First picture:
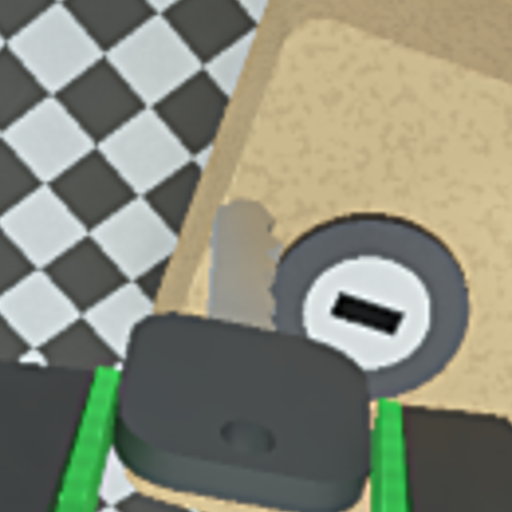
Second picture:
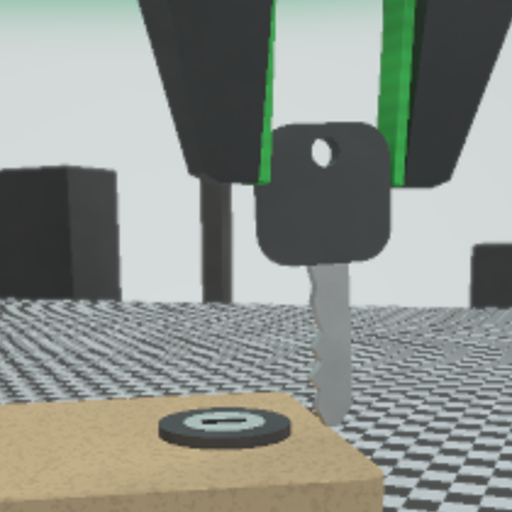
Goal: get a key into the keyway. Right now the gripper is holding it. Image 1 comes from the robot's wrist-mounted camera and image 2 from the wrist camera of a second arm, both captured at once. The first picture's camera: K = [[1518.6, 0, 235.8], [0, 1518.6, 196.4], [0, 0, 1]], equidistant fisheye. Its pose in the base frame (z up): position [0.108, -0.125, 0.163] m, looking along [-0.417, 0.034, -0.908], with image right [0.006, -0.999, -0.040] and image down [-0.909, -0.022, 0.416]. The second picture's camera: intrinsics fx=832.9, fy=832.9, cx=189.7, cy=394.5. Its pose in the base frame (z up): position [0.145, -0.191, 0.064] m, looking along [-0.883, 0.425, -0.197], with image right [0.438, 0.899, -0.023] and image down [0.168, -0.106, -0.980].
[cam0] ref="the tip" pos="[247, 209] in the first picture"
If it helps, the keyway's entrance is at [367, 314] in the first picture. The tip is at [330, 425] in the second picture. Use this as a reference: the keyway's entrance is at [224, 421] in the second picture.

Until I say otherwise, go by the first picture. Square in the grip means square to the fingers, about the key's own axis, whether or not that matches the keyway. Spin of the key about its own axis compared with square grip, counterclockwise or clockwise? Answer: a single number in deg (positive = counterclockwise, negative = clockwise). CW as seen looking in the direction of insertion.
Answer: -8
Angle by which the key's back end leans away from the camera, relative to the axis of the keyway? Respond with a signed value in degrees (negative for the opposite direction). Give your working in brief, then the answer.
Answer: Tip at [247, 209]
30 mm back along its center line: [244, 390]
If it were straight, that would be at [234, 378]
The difference has a component of 13.1 px away from the camera
At about 11.24 px/mm, that's 13.1 / 11.24 = 1.2 mm
Its back end leans asin(1.2 / 30) = 2° that way, so its tip points toward the camera
Answer: 2
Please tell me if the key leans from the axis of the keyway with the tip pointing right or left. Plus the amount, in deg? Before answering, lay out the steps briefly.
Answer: Tip at [247, 209]
30 mm back along its center line: [244, 390]
If it were straight, that would be at [234, 378]
The difference has a component of 9.8 px right
At about 13.22 px/mm, that's 9.8 / 13.22 = 0.7 mm
Its back end leans asin(0.7 / 30) = 1° that way, so its tip points left
Answer: left, 1°
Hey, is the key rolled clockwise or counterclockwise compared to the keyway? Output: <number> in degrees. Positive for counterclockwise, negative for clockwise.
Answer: 6
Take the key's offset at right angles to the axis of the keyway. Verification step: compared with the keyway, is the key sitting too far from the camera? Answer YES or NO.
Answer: NO
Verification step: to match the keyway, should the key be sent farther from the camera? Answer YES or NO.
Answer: YES
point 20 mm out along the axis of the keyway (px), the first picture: [375, 428]
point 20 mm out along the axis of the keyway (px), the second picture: [222, 287]
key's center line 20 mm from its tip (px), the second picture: [326, 286]
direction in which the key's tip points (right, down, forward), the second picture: [0.06, 0.98, 0.17]
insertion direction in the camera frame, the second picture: [0.02, 0.98, 0.20]
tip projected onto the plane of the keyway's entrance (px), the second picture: [330, 426]
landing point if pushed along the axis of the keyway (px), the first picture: [247, 208]
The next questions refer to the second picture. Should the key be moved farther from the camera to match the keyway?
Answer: Yes
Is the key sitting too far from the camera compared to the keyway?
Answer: No
